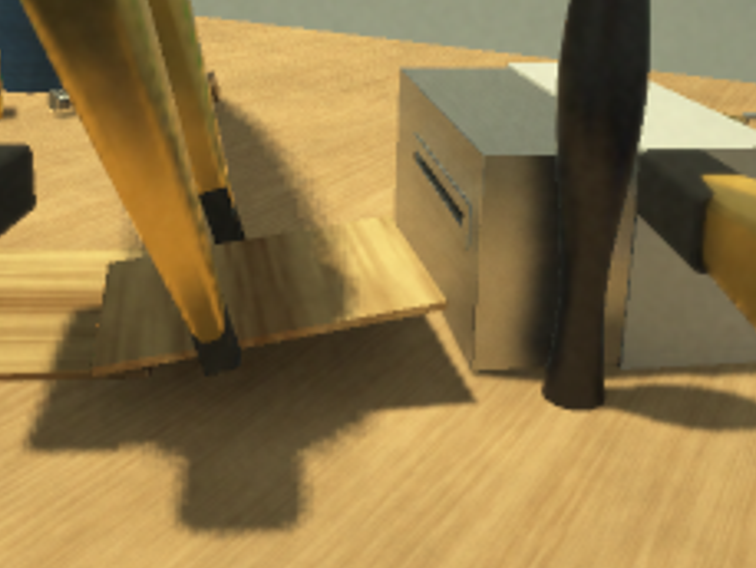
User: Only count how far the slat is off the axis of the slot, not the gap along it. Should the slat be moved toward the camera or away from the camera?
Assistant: away from the camera
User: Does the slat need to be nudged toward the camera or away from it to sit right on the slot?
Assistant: Away from it
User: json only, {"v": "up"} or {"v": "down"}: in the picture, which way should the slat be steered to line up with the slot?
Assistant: {"v": "up"}
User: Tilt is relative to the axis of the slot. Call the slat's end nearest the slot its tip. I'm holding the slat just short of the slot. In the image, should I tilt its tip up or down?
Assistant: Down
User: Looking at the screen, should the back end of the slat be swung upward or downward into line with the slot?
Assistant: upward
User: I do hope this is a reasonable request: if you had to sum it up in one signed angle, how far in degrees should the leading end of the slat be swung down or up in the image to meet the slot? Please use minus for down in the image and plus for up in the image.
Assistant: -7.9°
